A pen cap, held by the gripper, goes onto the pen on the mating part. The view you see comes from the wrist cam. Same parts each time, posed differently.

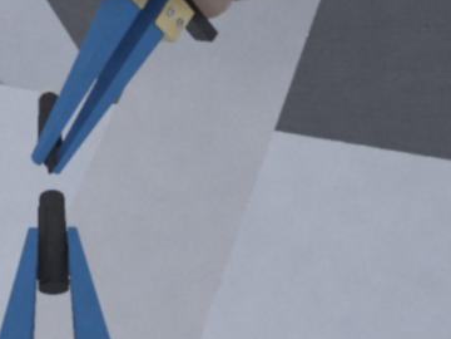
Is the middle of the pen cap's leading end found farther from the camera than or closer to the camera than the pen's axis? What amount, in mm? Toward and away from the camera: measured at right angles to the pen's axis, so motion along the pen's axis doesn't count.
closer, 0.1 mm
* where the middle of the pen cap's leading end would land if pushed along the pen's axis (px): (51, 172)
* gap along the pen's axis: 19.1 mm

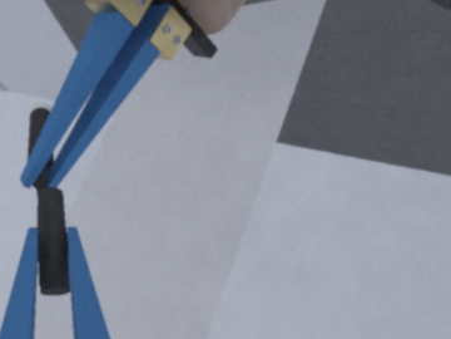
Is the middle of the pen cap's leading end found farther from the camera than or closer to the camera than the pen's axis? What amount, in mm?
closer, 4.7 mm
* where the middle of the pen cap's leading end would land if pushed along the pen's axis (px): (50, 190)
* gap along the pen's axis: 2.6 mm

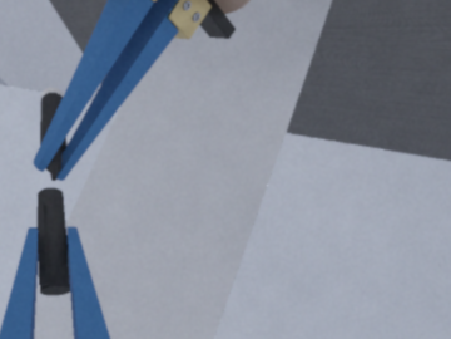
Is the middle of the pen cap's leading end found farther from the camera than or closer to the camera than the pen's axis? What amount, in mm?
farther, 4.3 mm
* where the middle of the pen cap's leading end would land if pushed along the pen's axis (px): (50, 184)
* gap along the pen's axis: 7.2 mm

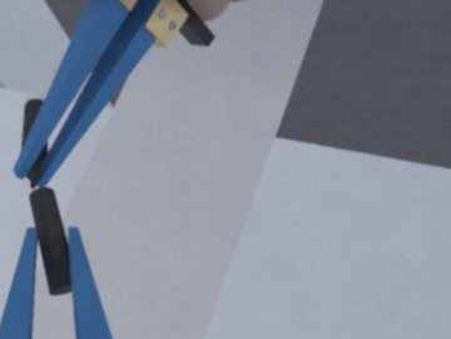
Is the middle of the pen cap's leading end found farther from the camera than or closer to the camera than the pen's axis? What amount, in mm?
farther, 0.3 mm
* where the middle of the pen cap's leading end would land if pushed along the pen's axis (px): (41, 187)
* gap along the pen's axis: 4.5 mm

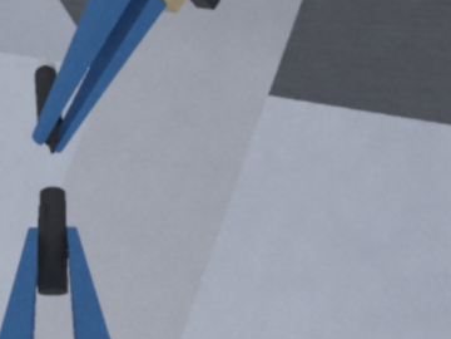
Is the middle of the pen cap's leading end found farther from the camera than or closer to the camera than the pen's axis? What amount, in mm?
closer, 0.2 mm
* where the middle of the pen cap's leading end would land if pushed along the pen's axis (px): (49, 152)
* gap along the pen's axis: 28.5 mm

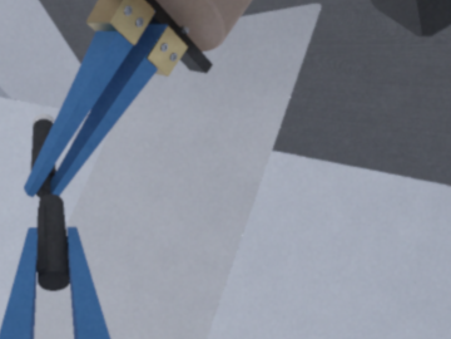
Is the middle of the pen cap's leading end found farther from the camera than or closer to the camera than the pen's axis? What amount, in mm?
closer, 5.2 mm
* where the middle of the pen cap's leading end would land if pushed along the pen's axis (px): (51, 198)
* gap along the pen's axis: 3.6 mm
